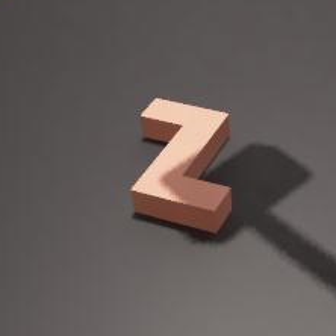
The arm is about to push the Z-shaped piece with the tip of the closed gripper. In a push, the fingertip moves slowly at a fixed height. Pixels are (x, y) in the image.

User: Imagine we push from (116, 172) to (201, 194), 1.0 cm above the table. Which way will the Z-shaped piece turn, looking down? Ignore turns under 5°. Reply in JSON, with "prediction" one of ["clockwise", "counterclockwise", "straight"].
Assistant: {"prediction": "counterclockwise"}
